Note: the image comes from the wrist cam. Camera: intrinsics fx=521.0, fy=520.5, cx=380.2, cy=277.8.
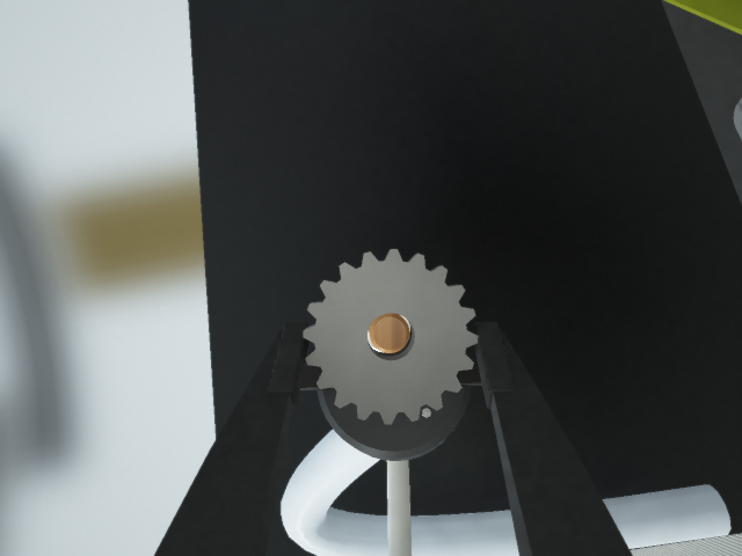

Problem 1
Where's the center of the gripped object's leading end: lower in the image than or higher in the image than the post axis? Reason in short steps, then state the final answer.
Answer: Leading end at [389, 333], post at [389, 333]
Gap along the axis ≈ 11.3 mm
Pushed straight on, it lands at [387, 329]
Its miss has a component of 3.5 px up in the image
Scale that way ≈ 2.96 px/mm
Offset = 3.5 / 2.96 = 1.2 mm
So: Higher
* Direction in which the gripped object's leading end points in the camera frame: [-0.04, 0.00, 1.00]
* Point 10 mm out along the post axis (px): [391, 336]
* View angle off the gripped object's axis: 7°
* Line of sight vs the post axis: 7°
